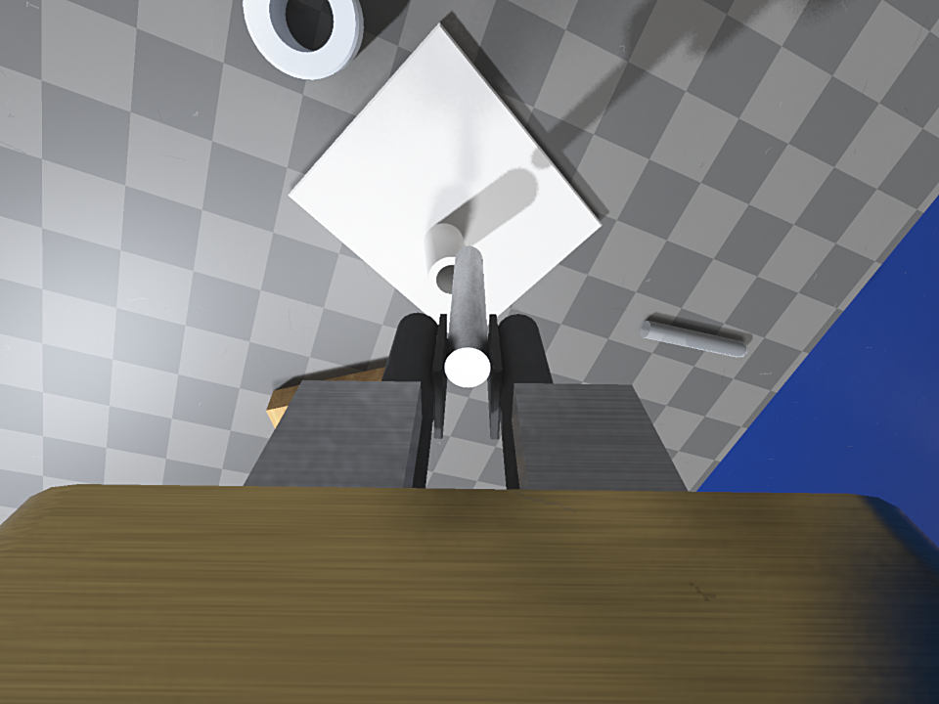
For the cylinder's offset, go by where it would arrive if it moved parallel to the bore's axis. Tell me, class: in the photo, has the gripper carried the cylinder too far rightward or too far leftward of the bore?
It has carried it too far rightward.

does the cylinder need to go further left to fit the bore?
yes

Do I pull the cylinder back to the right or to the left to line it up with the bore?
left

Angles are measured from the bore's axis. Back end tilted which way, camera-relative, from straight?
Toward the camera.

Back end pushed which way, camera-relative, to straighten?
Away from the camera.

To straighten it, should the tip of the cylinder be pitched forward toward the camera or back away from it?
The tip should be pitched forward toward the camera.

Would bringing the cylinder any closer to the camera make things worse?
Yes

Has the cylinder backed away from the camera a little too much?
No

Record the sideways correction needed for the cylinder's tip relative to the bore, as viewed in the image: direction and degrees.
Left, 6°

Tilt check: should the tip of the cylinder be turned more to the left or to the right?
left
